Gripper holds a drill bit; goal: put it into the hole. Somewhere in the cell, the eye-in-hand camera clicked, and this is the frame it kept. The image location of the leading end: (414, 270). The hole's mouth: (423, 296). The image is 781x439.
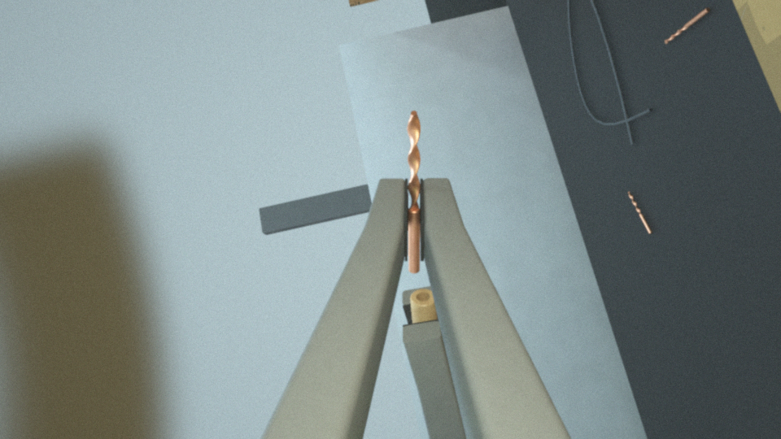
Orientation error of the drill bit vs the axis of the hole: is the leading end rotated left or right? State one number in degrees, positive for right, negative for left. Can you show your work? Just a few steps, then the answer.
Leading end at (414, 270)
30 mm back along its center line: (414, 182)
If it were straight, that would be at (406, 180)
The difference has a component of 7.5 px right
At about 3.86 px/mm, that's 7.5 / 3.86 = 1.9 mm
Its back end leans asin(1.9 / 30) = 4° that way, so its leading end points left
Final answer: -4

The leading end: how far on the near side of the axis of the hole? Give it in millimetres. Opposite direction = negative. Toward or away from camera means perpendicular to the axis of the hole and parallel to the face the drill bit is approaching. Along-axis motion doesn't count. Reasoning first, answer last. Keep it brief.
Leading end at (414, 270), hole at (423, 296)
Gap along the axis ≈ 13.7 mm
Pushed straight in, it lands at (417, 304)
Its miss has a component of 7.8 px to the near side
Scale that way ≈ 2.17 px/mm
Offset = 7.8 / 2.17 = 3.6 mm
Final answer: 3.6

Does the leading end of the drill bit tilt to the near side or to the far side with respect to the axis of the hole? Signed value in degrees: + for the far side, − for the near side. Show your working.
If it were straight, the drill bit would be seen about 51° from end-on
It's seen about 49° from end-on
Its back end leans 51 - 49 = 2° to the near side, so its leading end points to the far side
Final answer: 2

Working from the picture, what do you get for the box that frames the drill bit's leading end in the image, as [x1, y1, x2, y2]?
[408, 267, 419, 274]

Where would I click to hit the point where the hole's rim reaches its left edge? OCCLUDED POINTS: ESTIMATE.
(416, 297)

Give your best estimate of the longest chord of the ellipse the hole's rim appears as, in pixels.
14 px

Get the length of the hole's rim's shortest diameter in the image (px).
9 px

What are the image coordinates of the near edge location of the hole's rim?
(423, 301)

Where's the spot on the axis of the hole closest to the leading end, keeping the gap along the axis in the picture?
(420, 262)
